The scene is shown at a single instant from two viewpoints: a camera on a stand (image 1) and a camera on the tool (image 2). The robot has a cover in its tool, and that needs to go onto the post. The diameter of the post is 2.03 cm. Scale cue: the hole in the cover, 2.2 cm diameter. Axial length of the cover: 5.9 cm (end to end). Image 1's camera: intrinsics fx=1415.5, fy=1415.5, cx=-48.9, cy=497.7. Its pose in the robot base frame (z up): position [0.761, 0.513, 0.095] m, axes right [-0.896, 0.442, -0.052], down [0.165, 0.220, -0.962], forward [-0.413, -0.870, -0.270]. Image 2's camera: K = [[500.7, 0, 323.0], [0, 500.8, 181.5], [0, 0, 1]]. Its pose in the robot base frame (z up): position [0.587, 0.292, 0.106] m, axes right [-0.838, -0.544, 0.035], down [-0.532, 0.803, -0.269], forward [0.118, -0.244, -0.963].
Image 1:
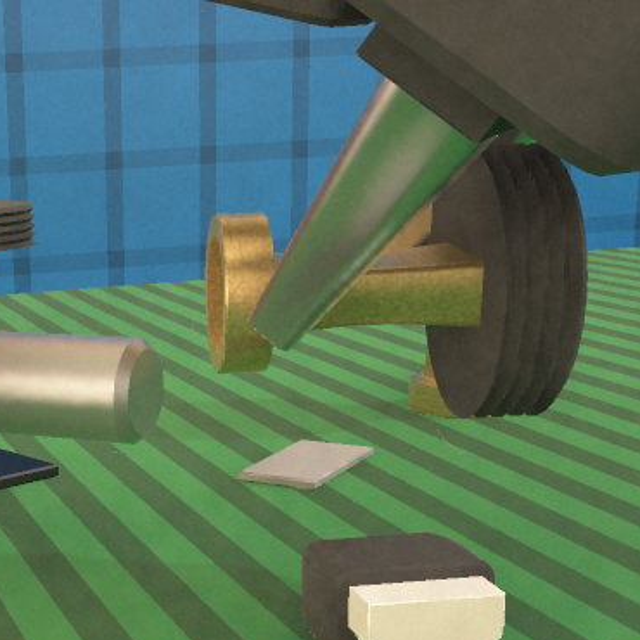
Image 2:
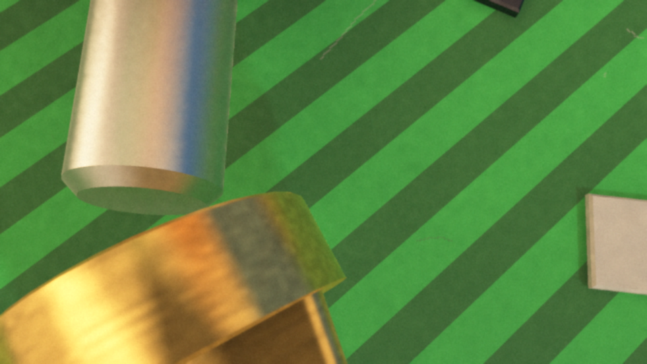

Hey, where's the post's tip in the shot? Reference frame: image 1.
(146, 391)
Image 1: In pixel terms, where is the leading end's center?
(215, 294)
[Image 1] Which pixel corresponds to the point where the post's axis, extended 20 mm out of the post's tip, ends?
(247, 398)
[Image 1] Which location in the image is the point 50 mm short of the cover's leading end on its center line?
(486, 282)
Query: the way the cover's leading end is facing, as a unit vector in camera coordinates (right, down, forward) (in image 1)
[-1.00, 0.04, 0.05]
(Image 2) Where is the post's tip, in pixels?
(144, 202)
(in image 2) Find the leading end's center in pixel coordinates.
(163, 271)
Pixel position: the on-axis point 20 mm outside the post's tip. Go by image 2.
(125, 362)
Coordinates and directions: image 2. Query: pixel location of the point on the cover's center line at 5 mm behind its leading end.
(185, 319)
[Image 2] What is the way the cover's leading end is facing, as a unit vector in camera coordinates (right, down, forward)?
[-0.47, -0.85, 0.22]
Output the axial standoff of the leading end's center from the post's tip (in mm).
10.5 mm
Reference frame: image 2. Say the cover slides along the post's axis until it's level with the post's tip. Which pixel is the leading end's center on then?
(174, 164)
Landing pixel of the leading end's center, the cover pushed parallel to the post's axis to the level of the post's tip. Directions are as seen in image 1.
(163, 293)
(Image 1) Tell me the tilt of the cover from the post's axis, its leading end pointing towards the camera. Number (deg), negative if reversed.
29.0
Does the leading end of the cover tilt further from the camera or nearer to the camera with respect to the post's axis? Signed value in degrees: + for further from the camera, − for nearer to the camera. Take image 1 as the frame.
-29.0
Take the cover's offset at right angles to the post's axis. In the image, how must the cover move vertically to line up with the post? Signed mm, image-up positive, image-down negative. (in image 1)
-18.8 mm
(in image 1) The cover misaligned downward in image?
No
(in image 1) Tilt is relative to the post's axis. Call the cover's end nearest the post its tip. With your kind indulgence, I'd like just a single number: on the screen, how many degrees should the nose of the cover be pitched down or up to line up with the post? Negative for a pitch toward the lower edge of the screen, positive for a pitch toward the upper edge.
+5.0°
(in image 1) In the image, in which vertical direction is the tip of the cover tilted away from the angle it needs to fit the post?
Down
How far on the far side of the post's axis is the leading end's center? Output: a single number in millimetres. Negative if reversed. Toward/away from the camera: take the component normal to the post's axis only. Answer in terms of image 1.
5.0
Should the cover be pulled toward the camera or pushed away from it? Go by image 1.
pulled
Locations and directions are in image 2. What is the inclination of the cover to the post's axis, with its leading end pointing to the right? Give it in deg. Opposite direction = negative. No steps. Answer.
-28.0
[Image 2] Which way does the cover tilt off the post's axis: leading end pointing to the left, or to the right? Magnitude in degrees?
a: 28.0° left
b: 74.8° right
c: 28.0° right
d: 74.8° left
a
